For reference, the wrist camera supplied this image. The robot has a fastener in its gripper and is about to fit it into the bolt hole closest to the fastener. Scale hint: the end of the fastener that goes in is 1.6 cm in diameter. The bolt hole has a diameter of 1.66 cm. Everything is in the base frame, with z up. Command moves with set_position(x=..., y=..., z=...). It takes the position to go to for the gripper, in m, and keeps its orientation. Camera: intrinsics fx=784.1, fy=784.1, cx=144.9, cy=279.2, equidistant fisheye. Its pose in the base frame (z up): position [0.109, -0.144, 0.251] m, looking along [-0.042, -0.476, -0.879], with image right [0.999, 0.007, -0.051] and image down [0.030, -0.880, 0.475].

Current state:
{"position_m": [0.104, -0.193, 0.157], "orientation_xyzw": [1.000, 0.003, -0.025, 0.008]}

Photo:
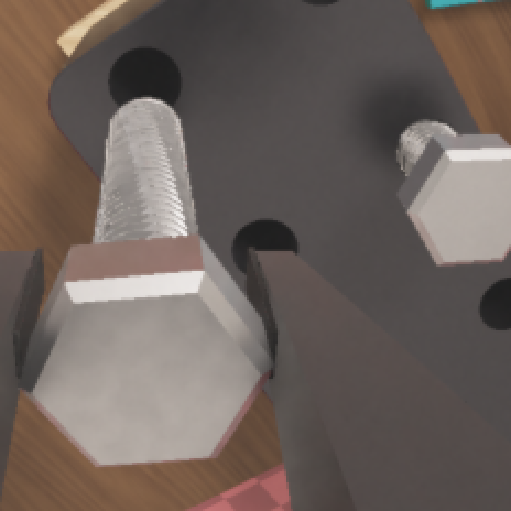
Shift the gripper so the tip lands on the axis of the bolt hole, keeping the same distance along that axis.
set_position(x=0.103, y=-0.185, z=0.157)
